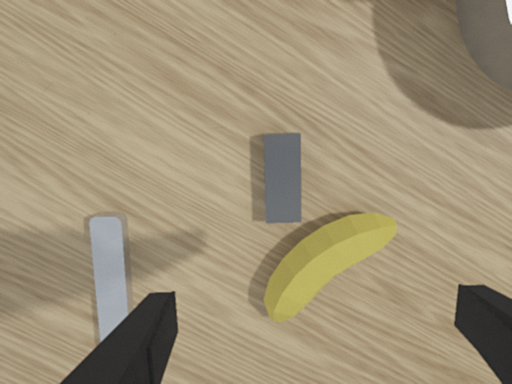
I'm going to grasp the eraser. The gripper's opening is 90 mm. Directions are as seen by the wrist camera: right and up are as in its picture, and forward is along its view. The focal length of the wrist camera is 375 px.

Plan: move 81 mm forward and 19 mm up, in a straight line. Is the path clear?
Yes
